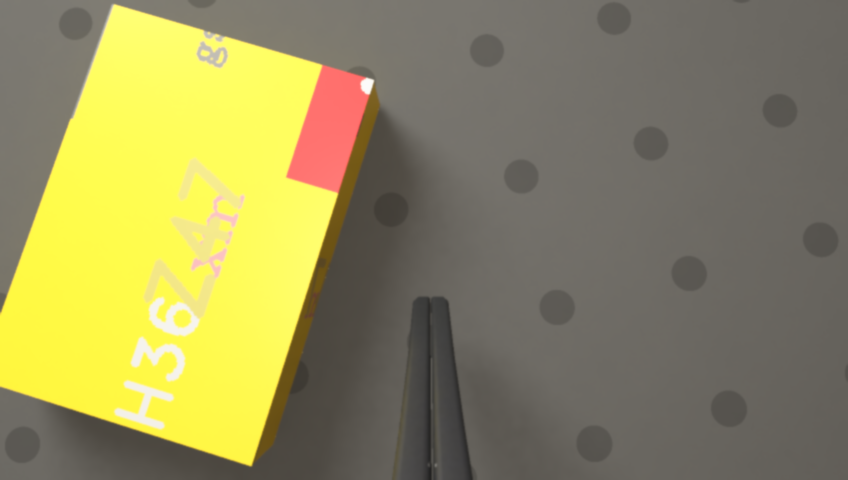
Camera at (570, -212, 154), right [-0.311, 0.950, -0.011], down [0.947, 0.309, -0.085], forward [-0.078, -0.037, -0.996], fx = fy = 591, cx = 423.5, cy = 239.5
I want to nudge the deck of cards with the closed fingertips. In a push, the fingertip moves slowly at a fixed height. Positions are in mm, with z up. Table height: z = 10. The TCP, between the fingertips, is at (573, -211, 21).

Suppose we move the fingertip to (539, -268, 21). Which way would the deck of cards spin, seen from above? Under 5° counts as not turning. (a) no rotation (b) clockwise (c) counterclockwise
c

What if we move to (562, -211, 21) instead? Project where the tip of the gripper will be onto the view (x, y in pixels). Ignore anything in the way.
(447, 254)

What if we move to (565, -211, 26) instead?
(442, 267)
